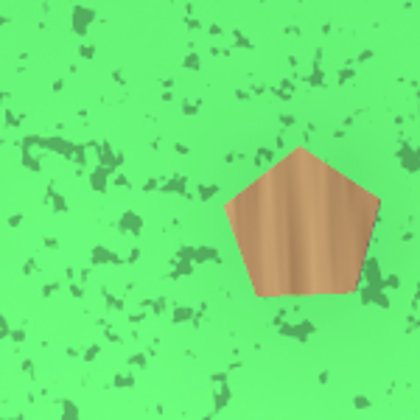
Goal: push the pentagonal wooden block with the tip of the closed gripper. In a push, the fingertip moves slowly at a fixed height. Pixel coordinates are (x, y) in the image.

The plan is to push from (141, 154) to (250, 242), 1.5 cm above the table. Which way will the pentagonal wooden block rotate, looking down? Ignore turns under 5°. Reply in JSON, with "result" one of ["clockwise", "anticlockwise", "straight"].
{"result": "anticlockwise"}
